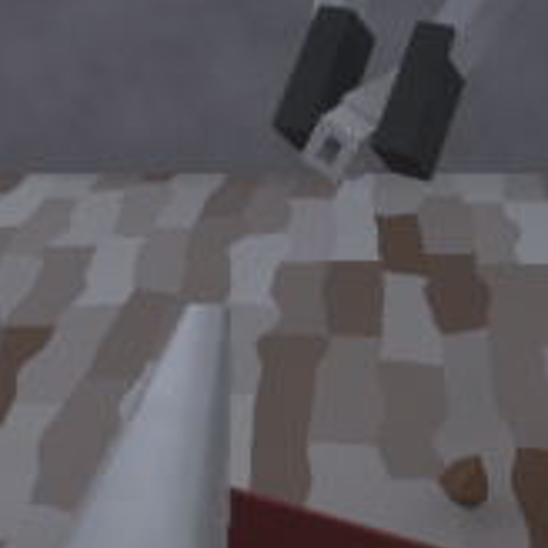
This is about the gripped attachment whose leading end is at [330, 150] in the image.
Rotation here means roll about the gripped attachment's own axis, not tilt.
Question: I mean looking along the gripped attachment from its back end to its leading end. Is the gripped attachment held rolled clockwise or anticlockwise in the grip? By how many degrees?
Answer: Anticlockwise, 24 degrees

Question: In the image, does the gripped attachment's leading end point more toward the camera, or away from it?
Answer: Toward

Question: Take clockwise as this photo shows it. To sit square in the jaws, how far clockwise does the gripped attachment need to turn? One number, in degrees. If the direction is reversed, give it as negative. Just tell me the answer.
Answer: -24

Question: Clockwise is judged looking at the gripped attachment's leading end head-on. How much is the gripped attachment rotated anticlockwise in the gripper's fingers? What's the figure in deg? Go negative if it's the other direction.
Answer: -24
